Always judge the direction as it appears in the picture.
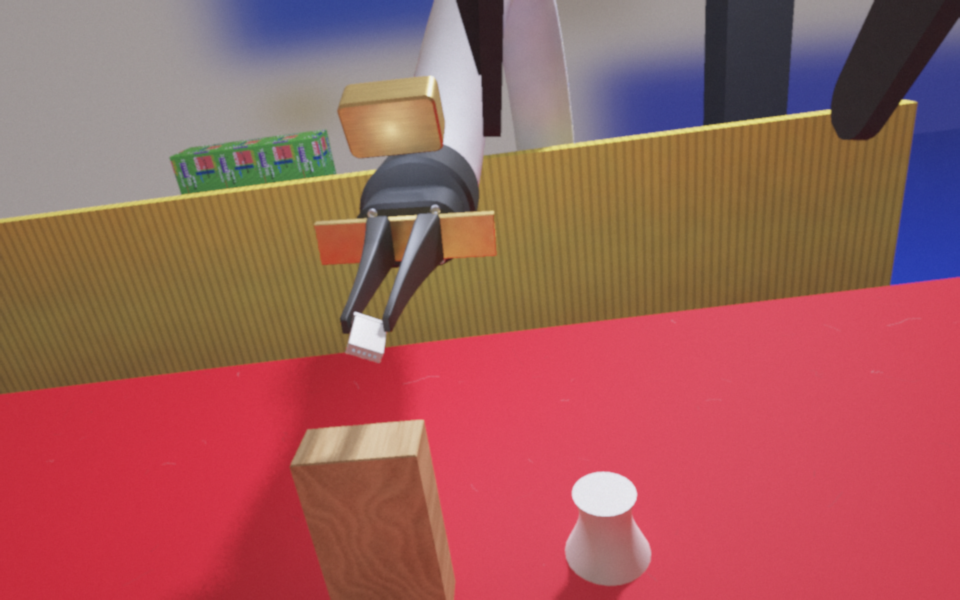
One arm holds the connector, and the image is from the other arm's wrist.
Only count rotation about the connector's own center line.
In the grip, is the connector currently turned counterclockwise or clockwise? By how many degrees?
Clockwise, 26°
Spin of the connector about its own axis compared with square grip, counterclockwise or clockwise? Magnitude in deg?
Clockwise, 26°
